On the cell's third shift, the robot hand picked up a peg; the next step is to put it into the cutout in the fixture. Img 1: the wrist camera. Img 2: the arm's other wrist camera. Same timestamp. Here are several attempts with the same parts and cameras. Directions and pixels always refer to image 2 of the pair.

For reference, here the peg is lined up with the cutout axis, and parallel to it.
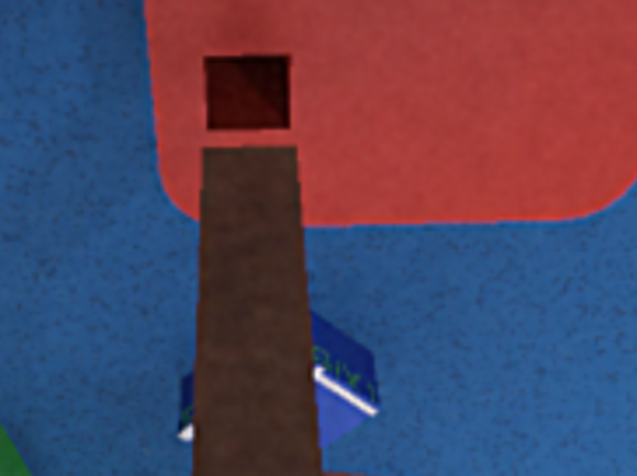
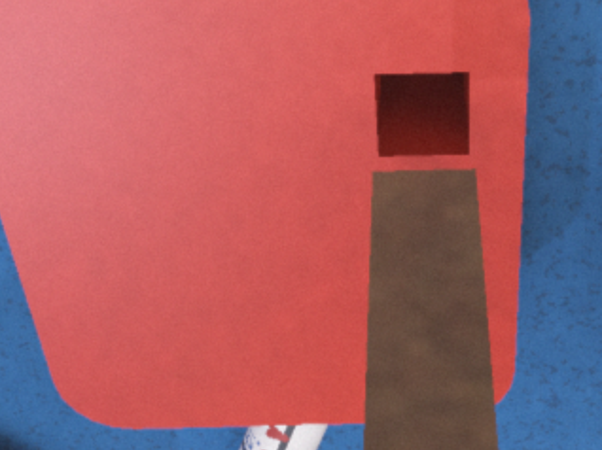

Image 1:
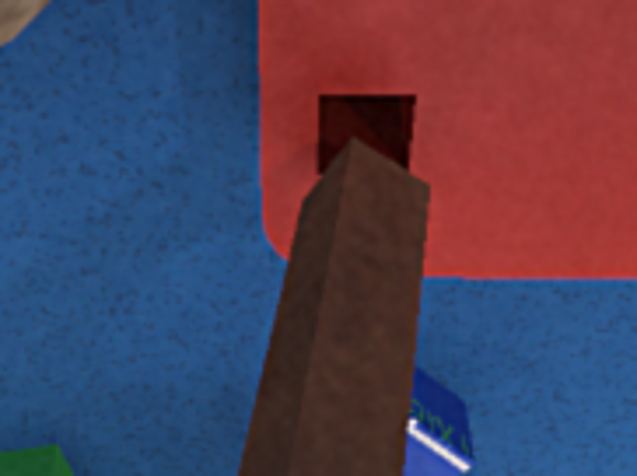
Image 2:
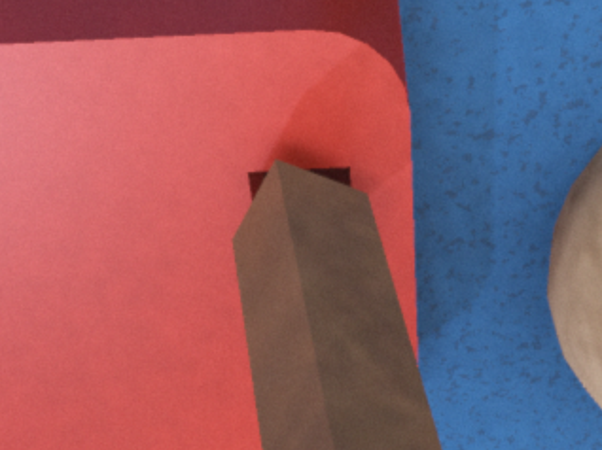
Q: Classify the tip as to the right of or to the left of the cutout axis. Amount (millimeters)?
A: 0 mm

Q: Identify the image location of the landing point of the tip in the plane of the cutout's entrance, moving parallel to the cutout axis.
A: (299, 183)

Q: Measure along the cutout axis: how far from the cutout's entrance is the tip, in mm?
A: 5 mm
